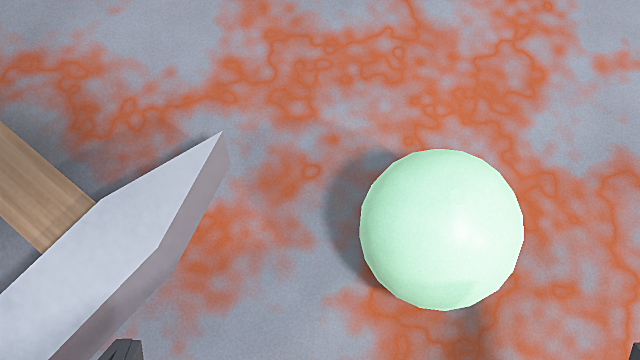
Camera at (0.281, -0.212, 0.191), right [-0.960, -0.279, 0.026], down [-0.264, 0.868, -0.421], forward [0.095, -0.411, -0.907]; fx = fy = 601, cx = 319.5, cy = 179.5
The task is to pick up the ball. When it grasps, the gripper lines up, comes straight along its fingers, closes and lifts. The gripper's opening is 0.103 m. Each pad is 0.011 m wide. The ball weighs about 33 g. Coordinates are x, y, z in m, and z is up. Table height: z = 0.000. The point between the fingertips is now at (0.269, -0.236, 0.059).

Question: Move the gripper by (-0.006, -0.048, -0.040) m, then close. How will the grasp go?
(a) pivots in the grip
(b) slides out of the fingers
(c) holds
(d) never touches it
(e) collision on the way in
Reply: c
